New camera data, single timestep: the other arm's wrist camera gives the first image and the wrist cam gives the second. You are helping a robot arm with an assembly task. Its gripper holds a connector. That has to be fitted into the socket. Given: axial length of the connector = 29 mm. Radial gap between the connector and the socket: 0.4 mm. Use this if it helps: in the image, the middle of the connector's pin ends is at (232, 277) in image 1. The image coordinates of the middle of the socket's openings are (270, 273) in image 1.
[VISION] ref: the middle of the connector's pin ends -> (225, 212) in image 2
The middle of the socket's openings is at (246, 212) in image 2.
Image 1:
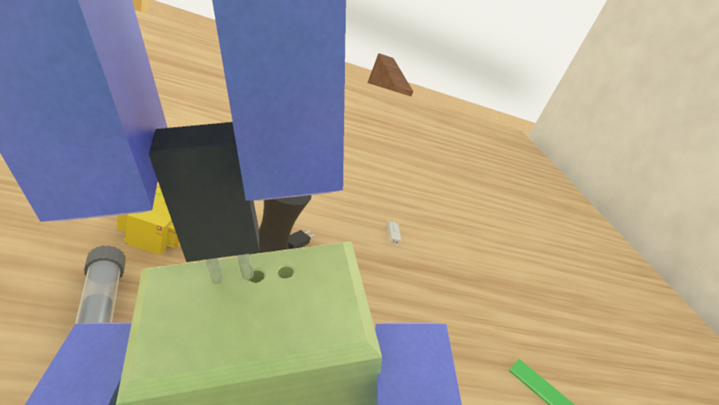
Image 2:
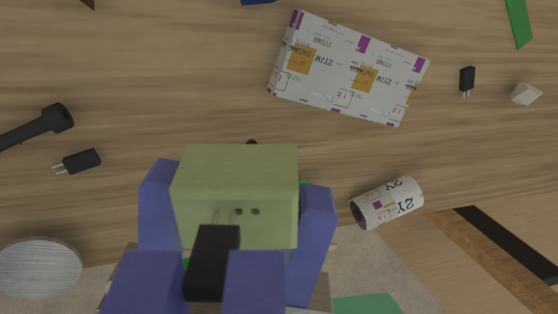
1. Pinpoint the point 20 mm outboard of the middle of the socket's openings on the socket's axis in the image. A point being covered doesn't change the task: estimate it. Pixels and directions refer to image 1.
(256, 183)

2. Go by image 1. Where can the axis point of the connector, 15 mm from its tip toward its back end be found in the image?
(215, 212)

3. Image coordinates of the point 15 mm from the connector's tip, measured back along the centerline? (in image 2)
(216, 250)

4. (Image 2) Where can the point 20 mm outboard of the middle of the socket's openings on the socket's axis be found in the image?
(239, 266)

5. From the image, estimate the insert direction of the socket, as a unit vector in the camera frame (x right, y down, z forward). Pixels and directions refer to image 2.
[0.01, -0.57, 0.82]

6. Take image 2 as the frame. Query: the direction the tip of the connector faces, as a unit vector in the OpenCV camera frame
[0.03, -0.56, 0.83]

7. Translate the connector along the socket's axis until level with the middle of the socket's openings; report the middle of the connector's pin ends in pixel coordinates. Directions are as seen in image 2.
(225, 211)

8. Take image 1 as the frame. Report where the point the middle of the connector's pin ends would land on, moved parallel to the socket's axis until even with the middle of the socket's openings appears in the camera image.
(233, 278)

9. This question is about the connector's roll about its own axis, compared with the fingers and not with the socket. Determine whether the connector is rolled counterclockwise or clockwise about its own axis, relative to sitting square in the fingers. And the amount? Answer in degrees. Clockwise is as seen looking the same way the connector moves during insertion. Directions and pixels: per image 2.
1° clockwise

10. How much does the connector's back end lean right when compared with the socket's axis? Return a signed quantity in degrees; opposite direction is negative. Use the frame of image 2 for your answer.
-1
